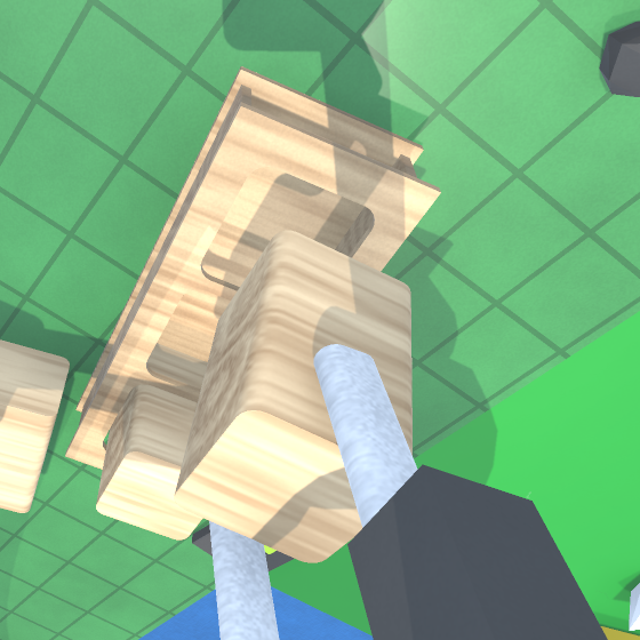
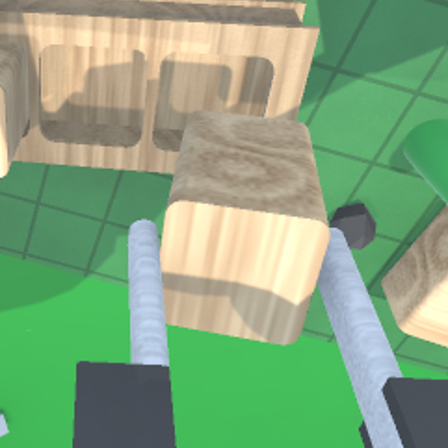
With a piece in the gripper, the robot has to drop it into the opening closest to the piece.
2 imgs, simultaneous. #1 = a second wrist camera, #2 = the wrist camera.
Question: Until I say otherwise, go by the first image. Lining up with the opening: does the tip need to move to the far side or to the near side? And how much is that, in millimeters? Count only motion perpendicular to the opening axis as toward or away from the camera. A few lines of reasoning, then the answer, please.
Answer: The first image: tip at (308, 310), opening at (284, 245)
The second image: tip at (238, 169), opening at (210, 106)
Let g be the gap along the axis, d the offset away from the first image's camera, and s the offset to the right in the first image
s ≈ 4.6 mm
In the first image it looks 15.9 mm out along the axis: 0.5 g + 0.87 d - 0.02 s = 15.9
In the second image it looks 6.1 mm across the axis (right is positive): -0.93 d + 0.36 s = 6.1
Solving: g = 40.3 mm, d = -4.8 mm
So: Far side, 4.8 mm

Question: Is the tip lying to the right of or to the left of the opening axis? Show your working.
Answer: Tip at (308, 310), opening at (284, 245)
Gap along the axis ≈ 40.3 mm
Pushed straight in, it lands at (299, 227)
Its miss has a component of 17.0 px right
Scale that way ≈ 3.71 px/mm
Offset = 17.0 / 3.71 = 4.6 mm
So: Right

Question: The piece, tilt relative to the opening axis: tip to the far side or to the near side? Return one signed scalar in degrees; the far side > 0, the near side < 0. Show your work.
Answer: If it were straight, the piece would be seen about 35° from end-on
It's seen about 38° from end-on
Its tail end leans 38 - 35 = 3° to the far side, so its tip points to the near side
So: -3
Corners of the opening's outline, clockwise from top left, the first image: (256, 160), (383, 214), (307, 319), (194, 274)
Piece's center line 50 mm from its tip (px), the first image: (288, 464)
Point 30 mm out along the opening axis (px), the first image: (288, 305)
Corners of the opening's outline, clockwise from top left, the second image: (161, 50), (277, 57), (255, 157), (150, 149)
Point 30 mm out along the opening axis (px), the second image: (214, 148)
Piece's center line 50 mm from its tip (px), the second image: (235, 258)
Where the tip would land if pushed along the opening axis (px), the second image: (228, 110)
